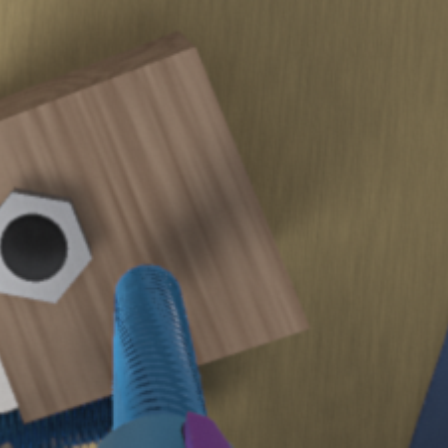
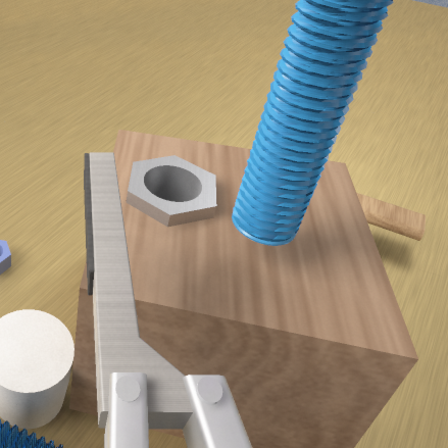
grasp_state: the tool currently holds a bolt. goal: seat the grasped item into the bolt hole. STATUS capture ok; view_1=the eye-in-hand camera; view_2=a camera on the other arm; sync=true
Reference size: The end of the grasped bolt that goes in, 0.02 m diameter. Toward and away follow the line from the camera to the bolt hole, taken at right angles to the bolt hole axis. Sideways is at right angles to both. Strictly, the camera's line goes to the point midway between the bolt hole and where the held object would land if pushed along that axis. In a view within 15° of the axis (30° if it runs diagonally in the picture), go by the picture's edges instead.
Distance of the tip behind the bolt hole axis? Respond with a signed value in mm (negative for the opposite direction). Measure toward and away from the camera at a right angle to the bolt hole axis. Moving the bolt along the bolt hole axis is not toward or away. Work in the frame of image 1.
6.8

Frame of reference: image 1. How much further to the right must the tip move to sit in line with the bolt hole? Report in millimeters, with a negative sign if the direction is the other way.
-35.2

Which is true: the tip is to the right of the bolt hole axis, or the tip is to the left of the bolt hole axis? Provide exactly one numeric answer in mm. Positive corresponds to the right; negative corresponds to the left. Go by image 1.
35.2
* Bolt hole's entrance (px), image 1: (33, 247)
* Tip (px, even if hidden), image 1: (148, 296)
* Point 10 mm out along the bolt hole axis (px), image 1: (29, 259)
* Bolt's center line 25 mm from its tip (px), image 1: (152, 336)
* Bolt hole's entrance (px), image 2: (172, 182)
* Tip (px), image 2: (263, 224)
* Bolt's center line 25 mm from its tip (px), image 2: (285, 160)
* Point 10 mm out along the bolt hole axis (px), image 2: (177, 161)
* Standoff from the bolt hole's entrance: 6.9 mm
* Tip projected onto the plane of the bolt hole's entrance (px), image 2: (257, 240)
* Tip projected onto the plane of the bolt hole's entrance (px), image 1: (147, 287)

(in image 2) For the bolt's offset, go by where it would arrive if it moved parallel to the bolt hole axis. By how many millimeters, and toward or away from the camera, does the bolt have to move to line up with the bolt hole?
17.3 mm away from the camera.
